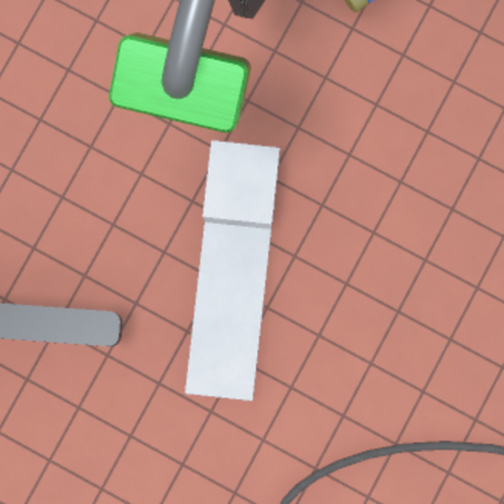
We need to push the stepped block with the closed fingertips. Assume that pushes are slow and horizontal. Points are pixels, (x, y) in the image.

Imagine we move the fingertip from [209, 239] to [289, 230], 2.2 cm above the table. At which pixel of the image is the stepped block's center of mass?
[236, 237]

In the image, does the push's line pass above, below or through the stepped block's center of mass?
Through it

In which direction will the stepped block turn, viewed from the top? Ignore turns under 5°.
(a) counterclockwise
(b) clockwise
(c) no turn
c
